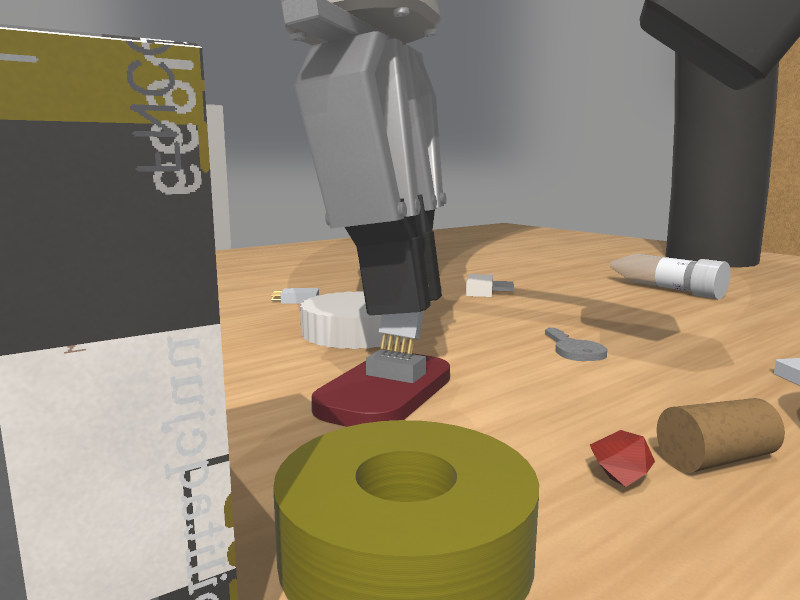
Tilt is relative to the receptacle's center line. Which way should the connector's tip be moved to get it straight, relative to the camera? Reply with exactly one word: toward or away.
away

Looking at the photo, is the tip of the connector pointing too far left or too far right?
It's pointing too far left.

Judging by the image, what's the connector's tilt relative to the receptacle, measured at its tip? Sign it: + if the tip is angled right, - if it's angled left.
-10°

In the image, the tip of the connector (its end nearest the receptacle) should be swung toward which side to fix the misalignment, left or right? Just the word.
right
